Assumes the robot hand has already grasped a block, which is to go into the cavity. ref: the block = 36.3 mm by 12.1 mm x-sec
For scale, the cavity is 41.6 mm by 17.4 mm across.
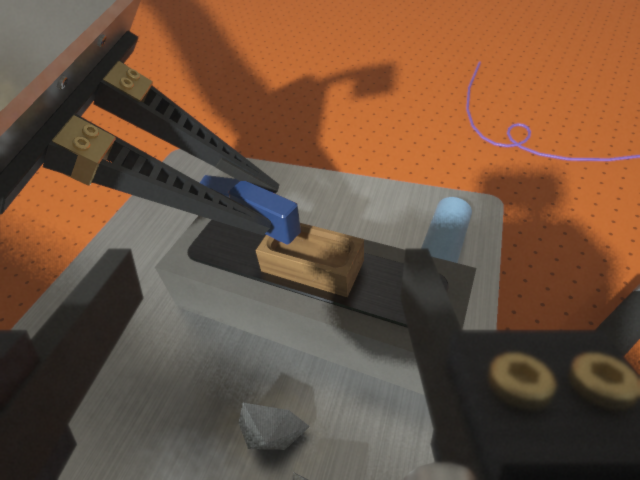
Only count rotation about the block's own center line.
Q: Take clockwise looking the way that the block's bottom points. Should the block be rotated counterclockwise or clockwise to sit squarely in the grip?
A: Counterclockwise
